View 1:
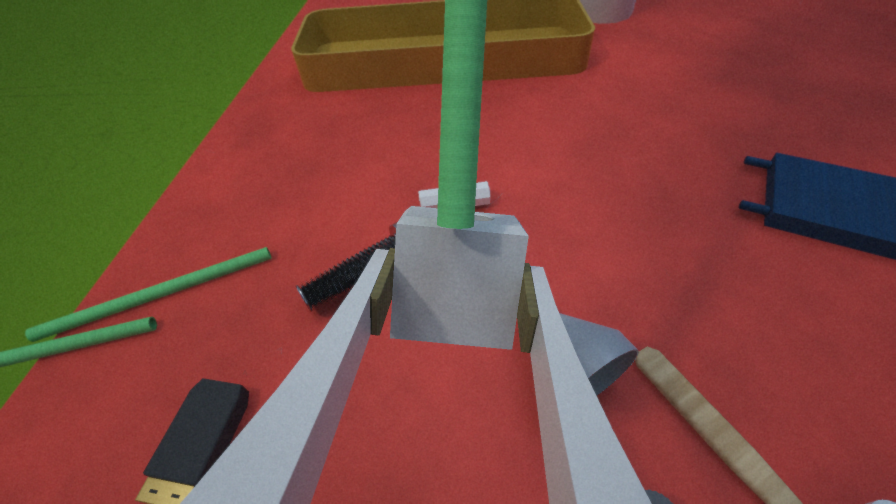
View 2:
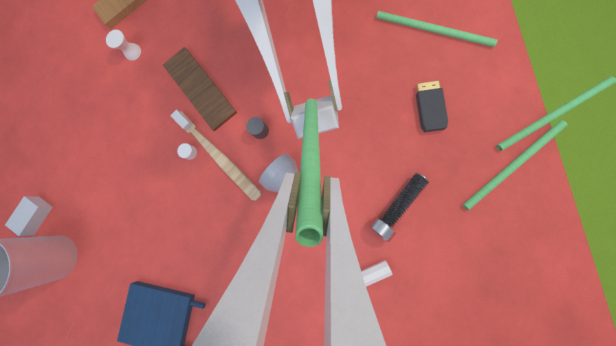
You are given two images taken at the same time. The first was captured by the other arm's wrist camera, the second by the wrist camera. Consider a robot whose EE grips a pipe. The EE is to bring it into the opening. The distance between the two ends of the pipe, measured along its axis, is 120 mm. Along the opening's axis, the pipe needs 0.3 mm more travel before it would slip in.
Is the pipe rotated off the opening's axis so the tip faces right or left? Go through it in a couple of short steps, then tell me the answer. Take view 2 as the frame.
Tip at [311, 104]
50 mm back along its center line: [310, 134]
If it were straight, that would be at [305, 134]
The difference has a component of 5.7 px right
At about 2.14 px/mm, that's 5.7 / 2.14 = 2.7 mm
Its rear end leans asin(2.7 / 50) = 3° that way, so its tip points left
Answer: Left
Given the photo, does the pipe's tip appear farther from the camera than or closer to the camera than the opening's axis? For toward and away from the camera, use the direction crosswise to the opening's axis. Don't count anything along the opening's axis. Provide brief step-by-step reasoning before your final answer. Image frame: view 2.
View 2: tip at [311, 104], opening at [310, 124]
View 1: tip at [455, 225], opening at [476, 216]
Let g be the gap along the axis, d the offset away from view 2's camera, and s the offset to the right in view 2
s ≈ -1.7 mm
In view 2 it looks -12.3 mm out along the axis: 0.34 g + 0.94 d + 0.01 s = -12.3
In view 1 it looks -2.0 mm out along the axis: 0.98 g + 0.17 d + 0.08 s = -2.0
Solving: g = 0.4 mm, d = -13.2 mm
Answer: Closer
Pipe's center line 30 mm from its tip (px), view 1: [463, 60]
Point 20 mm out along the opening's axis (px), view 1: [486, 124]
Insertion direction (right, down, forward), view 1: [-0.09, 0.96, 0.27]
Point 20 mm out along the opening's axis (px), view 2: [308, 136]
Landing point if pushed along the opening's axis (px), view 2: [311, 104]
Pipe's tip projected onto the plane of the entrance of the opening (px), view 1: [455, 226]
